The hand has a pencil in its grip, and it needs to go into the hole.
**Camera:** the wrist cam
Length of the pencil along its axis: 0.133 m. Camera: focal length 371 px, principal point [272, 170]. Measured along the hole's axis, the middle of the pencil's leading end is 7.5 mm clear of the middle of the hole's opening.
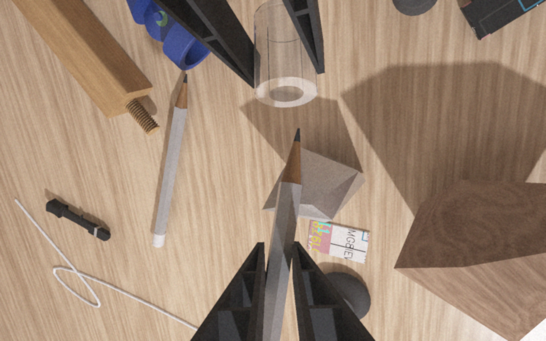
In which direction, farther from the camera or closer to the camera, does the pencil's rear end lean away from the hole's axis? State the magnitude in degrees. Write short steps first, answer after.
If it were straight, the pencil would be seen about 68° from end-on
It's seen about 76° from end-on
Its rear end leans 76 - 68 = 8° farther from the camera, so its leading end points closer to the camera
Answer: farther, 8°

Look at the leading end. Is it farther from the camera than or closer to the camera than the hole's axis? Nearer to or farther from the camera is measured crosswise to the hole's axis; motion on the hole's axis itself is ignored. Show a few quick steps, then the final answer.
Leading end at [298, 128], hole at [286, 94]
Gap along the axis ≈ 7.5 mm
Pushed straight in, it lands at [297, 109]
Its miss has a component of 16.2 px farther from the camera
Scale that way ≈ 1.24 px/mm
Offset = 16.2 / 1.24 = 13.1 mm
Answer: farther

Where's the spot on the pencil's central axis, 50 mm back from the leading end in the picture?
[278, 265]

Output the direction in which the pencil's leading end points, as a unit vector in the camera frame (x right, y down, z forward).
[0.15, -0.98, 0.12]

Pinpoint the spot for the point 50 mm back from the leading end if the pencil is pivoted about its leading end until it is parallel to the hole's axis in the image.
[305, 268]
